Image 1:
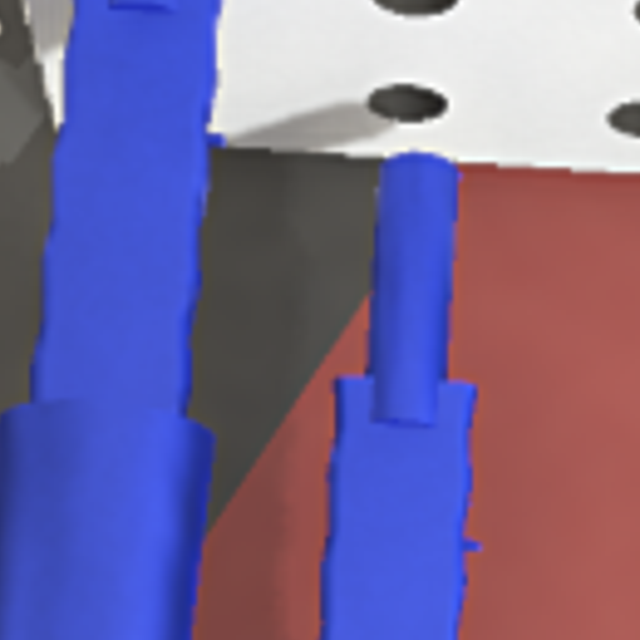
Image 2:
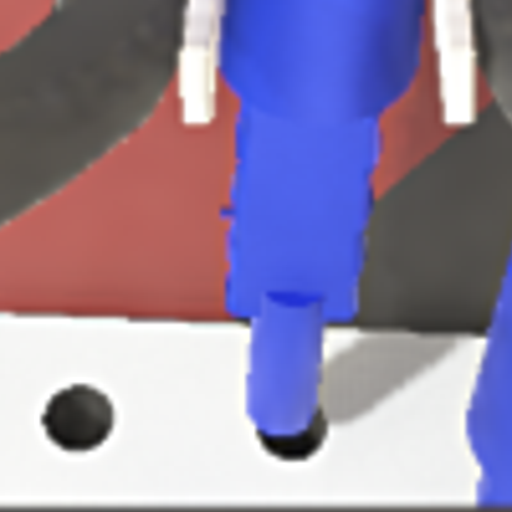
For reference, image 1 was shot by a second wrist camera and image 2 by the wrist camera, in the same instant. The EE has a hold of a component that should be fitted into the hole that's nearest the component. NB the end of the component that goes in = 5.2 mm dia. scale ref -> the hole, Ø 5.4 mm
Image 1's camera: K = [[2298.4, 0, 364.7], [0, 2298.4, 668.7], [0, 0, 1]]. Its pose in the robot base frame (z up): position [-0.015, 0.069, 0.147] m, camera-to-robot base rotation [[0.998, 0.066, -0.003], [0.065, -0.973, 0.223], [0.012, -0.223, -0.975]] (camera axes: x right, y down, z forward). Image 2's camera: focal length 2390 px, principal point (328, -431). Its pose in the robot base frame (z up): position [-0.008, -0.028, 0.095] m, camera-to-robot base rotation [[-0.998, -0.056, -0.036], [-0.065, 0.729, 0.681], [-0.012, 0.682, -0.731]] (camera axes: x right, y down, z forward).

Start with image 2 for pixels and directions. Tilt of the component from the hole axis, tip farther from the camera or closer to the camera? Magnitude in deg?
0.0 degrees
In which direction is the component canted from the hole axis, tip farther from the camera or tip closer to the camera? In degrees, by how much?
0.0 degrees
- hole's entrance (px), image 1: (407, 103)
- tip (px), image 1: (419, 168)
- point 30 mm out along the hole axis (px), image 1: (377, 548)
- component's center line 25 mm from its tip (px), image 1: (395, 542)
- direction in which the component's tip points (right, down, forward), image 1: [0.07, -0.97, 0.22]
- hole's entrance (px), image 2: (291, 427)
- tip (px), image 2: (280, 404)
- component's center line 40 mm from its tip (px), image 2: (314, 79)
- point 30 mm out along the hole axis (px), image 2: (316, 203)
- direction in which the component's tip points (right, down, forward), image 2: [-0.07, 0.73, 0.68]
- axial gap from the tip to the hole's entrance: 5 mm
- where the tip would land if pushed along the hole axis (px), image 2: (276, 436)
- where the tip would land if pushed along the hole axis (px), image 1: (423, 99)
